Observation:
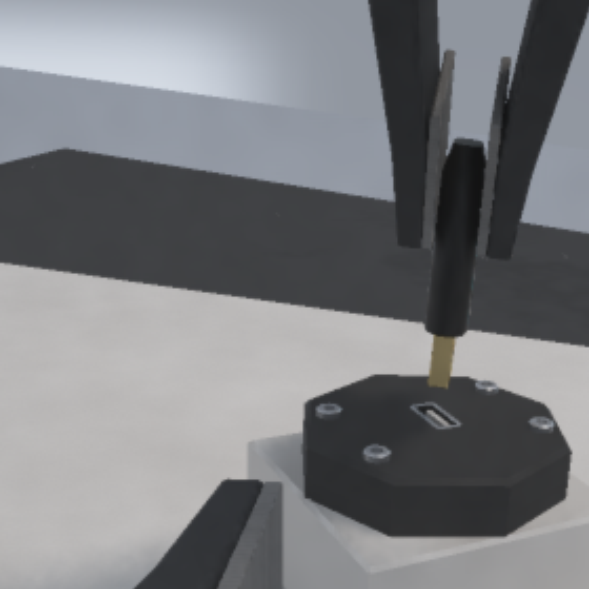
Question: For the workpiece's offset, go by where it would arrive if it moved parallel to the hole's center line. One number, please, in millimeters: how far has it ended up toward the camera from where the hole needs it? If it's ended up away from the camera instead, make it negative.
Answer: +6 mm
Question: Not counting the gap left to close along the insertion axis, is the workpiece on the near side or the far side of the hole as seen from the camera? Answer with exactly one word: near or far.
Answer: near
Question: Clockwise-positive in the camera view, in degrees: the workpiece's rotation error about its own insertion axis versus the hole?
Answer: 35°
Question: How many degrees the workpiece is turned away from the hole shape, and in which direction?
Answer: 35° clockwise
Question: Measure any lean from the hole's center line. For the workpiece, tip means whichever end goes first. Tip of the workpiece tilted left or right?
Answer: Left
